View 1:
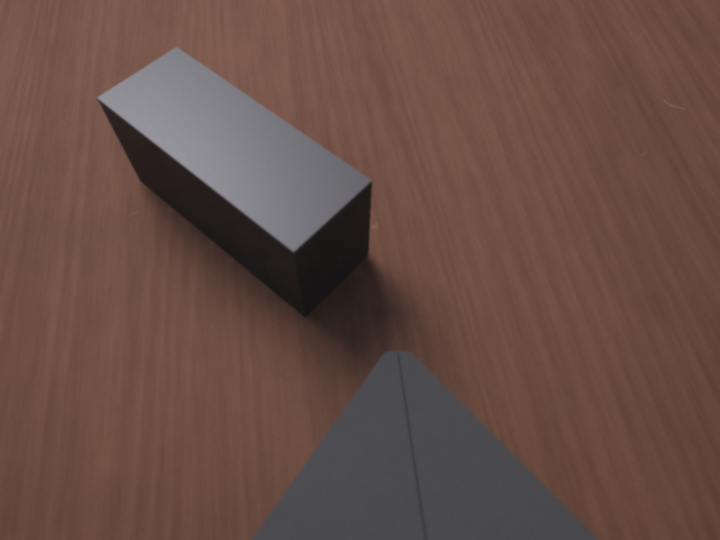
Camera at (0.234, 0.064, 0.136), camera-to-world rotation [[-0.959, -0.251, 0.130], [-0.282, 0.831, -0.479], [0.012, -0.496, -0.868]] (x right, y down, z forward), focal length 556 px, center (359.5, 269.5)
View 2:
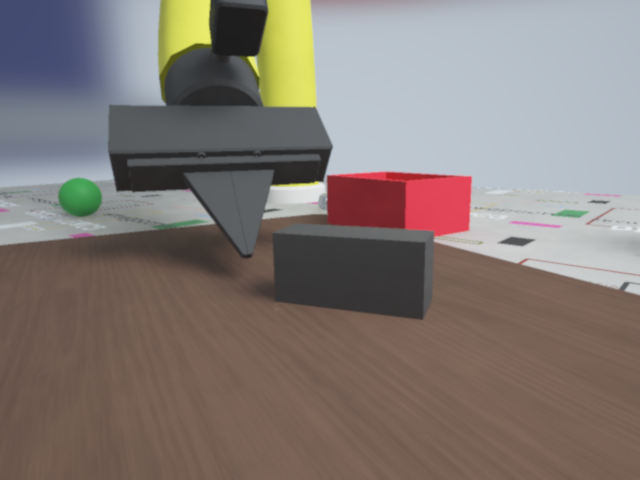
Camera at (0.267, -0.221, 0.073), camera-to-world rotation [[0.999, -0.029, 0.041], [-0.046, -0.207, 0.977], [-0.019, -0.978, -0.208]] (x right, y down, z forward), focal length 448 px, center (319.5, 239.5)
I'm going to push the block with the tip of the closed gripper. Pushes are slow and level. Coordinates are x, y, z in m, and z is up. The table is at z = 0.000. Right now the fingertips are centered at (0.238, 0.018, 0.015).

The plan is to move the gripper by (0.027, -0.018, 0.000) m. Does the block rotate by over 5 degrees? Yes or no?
No
